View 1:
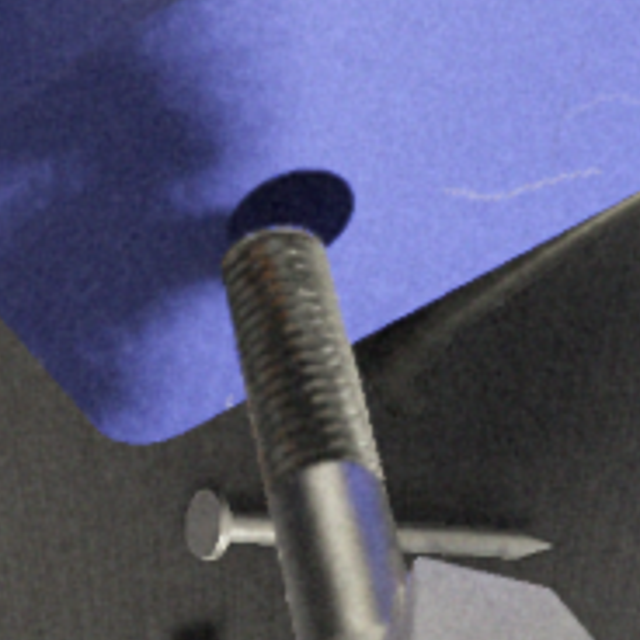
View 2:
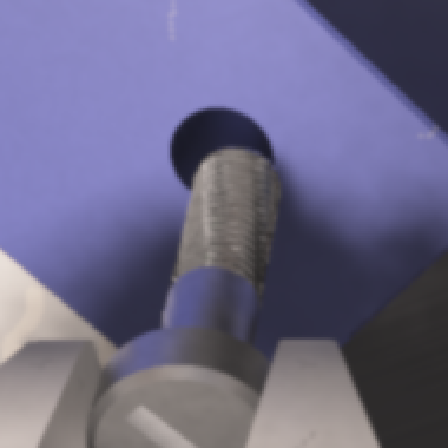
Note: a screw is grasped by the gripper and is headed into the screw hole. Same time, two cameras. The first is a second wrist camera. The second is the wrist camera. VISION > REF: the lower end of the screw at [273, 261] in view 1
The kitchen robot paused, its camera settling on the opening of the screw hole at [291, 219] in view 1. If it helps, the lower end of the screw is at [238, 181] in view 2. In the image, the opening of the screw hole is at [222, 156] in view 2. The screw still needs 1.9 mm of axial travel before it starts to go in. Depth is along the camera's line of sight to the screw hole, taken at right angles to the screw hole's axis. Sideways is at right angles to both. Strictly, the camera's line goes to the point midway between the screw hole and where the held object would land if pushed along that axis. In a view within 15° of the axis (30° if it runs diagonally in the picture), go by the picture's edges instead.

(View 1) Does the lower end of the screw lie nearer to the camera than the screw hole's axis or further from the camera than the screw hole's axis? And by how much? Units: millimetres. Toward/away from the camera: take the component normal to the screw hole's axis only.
Further, 0.4 mm

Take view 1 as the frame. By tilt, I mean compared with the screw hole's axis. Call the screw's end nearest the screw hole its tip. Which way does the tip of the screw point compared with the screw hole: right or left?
Right
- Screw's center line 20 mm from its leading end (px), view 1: [342, 564]
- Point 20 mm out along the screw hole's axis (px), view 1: [421, 499]
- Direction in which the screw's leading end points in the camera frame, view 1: [-0.17, -0.76, 0.62]
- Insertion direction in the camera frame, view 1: [-0.32, -0.73, 0.61]
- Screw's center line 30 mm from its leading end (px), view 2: [188, 432]
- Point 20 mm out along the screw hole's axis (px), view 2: [161, 271]
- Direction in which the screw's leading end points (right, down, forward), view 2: [-0.09, -0.56, 0.82]
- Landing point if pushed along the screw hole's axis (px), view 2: [243, 172]
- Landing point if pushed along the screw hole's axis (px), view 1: [262, 237]

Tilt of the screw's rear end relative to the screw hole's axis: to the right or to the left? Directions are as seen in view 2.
Right

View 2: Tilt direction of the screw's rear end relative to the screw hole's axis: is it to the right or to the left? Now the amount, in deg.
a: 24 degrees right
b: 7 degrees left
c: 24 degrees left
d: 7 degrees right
d
